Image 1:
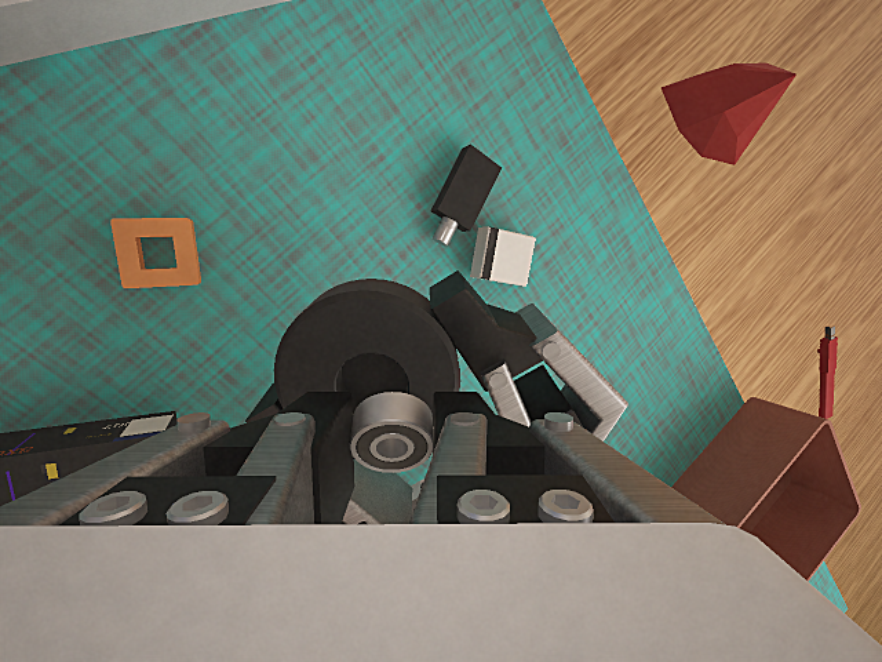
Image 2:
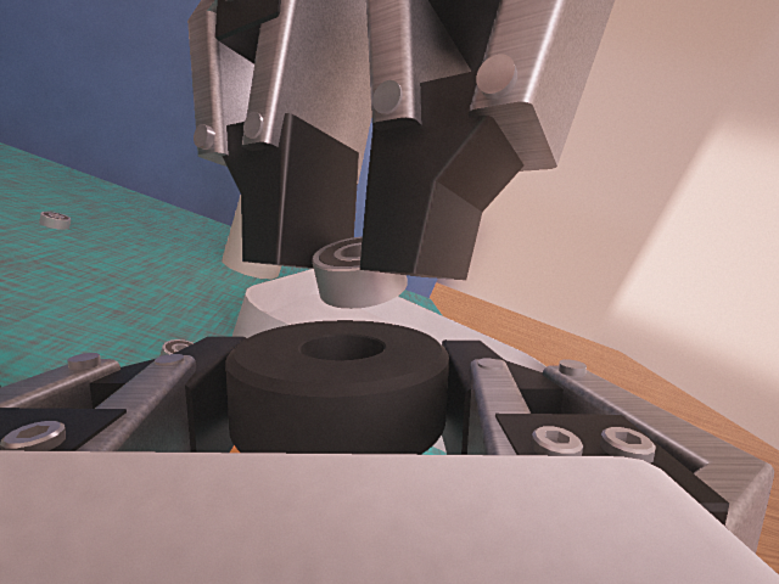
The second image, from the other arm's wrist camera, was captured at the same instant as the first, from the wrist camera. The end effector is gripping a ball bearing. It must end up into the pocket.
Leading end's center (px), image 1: (393, 420)
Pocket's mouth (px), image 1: (371, 387)
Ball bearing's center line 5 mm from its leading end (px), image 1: (392, 437)
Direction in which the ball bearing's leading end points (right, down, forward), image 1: [-0.06, -0.60, 0.79]
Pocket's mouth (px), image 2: (342, 345)
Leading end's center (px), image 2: (363, 286)
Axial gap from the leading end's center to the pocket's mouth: 14 mm
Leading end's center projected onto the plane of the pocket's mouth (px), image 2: (362, 352)
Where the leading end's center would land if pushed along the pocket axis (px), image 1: (397, 392)
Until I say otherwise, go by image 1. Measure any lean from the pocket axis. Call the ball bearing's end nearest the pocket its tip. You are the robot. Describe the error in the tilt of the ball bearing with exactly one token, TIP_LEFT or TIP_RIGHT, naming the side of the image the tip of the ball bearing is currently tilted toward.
TIP_LEFT
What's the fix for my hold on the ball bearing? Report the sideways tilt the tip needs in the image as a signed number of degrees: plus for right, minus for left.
6°
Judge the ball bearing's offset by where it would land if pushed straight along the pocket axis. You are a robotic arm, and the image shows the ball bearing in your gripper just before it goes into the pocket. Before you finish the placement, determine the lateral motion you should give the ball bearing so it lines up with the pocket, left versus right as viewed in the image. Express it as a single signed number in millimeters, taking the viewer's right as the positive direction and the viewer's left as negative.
-7 mm
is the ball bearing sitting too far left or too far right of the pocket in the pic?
too far right
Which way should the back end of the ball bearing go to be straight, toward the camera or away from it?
Toward the camera, by 18°.
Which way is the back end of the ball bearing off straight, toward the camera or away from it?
Away from the camera, by 18°.
